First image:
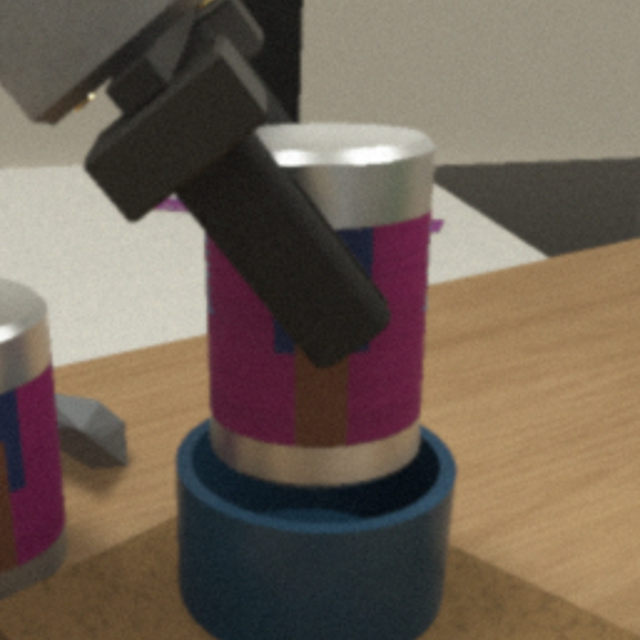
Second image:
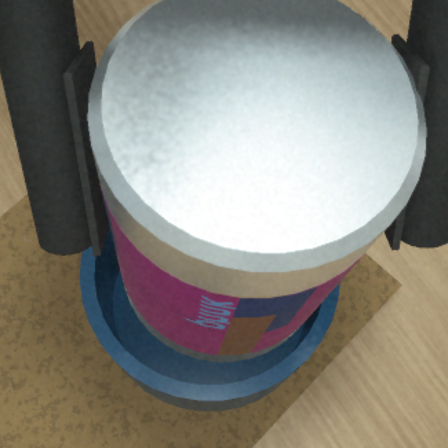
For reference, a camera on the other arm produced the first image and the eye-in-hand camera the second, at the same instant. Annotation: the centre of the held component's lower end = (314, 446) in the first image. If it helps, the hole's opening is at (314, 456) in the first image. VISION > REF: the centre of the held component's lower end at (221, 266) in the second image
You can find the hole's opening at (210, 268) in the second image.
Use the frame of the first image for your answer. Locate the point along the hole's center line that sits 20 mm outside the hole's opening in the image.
(317, 377)
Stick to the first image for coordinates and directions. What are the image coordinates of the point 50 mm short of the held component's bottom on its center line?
(316, 231)
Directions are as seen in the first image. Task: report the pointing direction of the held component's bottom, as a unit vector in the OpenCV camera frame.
[0.02, 0.92, 0.38]
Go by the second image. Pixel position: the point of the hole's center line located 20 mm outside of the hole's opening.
(211, 240)
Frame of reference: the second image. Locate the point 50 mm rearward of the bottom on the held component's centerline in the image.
(245, 170)
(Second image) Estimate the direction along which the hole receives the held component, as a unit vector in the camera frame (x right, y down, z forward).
[-0.03, 0.31, 0.95]
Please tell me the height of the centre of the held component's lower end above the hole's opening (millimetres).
1.5 mm
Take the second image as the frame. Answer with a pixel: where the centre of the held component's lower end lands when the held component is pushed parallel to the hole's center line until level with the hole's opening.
(221, 268)
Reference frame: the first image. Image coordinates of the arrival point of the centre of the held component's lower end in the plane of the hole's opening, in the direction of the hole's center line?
(314, 451)
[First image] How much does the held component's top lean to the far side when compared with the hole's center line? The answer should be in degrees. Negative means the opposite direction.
3
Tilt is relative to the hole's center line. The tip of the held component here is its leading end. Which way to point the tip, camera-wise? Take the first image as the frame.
Away from the camera.
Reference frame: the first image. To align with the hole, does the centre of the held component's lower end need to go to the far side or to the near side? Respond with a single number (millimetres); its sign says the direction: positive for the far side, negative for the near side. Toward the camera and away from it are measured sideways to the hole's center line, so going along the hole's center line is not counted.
-2.5
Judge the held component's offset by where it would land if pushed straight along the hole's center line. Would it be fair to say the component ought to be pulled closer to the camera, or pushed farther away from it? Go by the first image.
pulled
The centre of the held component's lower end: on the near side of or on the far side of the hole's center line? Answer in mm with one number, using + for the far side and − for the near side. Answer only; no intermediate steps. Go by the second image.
0.2
